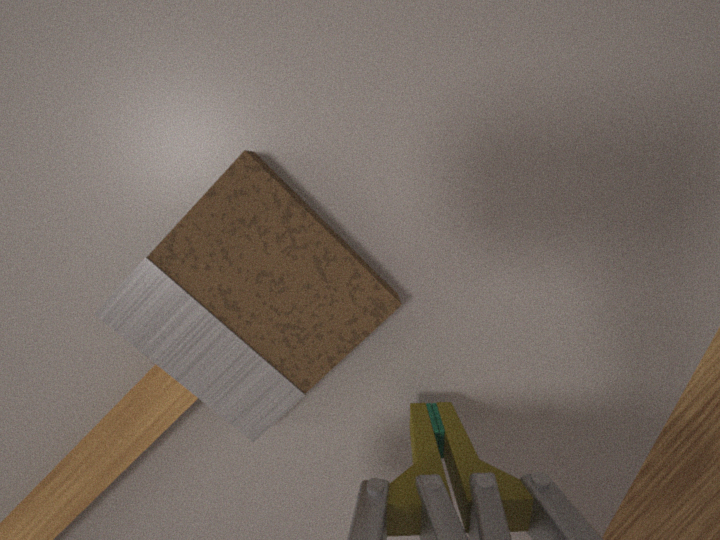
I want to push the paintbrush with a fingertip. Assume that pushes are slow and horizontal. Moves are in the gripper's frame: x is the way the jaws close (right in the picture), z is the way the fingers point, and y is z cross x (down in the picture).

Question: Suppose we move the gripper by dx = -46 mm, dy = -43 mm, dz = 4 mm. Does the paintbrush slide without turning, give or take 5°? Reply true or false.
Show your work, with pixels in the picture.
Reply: The push goes from (430, 415) to (292, 305).
In the picture, it goes mostly left.
The center of mass is at (195, 360). Projected to the push's height, it's at (193, 364).
The push's line passes above the center of mass.
Pushing left, above the center of mass, turns it counterclockwise.
Answer: false
